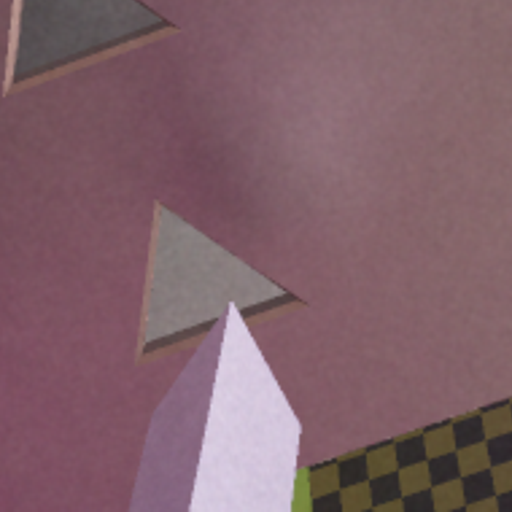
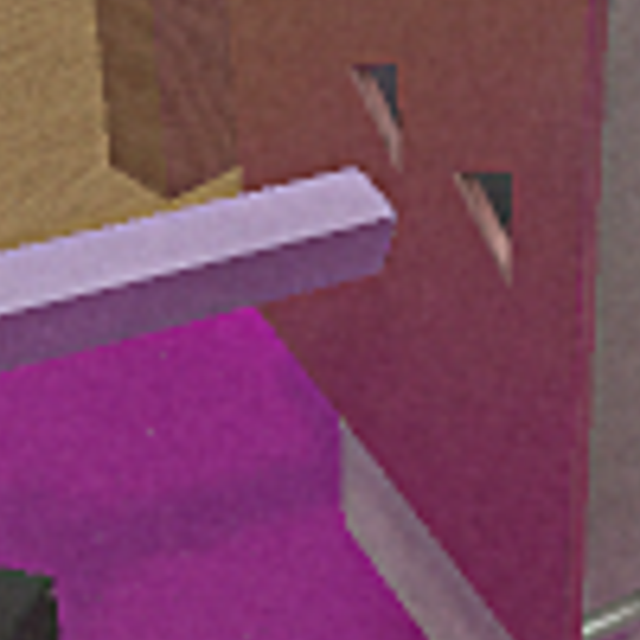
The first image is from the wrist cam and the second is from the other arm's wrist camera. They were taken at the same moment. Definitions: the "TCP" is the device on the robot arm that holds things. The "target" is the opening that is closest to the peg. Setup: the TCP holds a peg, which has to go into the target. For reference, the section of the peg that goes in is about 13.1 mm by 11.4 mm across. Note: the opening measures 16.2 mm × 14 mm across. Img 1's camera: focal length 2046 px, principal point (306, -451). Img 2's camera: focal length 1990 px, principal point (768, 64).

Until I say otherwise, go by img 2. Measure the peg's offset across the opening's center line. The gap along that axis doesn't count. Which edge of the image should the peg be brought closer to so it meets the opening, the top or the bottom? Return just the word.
bottom

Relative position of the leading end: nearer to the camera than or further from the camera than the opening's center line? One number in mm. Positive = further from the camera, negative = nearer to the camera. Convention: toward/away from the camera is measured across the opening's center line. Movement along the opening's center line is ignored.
-3

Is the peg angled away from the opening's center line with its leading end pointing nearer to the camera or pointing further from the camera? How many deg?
nearer, 4°

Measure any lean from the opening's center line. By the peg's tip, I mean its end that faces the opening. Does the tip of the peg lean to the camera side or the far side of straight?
It leans to the camera side, by 4°.

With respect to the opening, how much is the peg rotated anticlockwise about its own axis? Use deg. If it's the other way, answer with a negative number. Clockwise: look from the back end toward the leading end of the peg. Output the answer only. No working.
-25

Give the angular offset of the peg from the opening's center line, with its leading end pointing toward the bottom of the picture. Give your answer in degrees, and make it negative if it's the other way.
3

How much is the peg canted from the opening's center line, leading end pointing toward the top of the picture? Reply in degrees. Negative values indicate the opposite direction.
-3
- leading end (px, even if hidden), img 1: (228, 376)
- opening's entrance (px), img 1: (199, 290)
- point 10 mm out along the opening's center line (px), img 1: (191, 355)
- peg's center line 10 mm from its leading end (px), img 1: (216, 443)
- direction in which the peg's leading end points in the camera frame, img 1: [0.07, -0.15, 0.99]
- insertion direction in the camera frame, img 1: [0.03, -0.23, 0.97]
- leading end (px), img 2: (382, 217)
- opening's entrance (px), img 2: (489, 209)
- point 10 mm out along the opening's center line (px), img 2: (418, 232)
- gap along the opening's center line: 15 mm
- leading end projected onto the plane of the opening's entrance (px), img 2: (490, 184)
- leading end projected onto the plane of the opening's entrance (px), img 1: (239, 278)

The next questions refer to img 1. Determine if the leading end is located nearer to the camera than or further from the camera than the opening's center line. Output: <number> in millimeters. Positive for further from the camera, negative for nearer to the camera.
-2

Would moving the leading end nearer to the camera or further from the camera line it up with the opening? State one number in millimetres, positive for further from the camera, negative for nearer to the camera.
2
